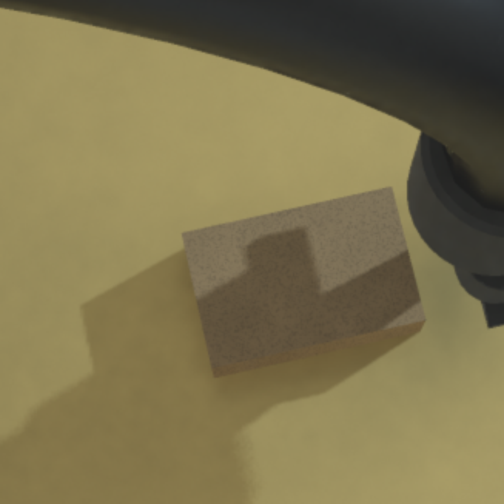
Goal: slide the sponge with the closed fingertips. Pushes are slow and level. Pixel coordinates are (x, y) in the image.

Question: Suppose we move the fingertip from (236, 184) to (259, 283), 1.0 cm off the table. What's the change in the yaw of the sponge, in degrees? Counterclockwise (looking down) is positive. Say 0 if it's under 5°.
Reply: 22
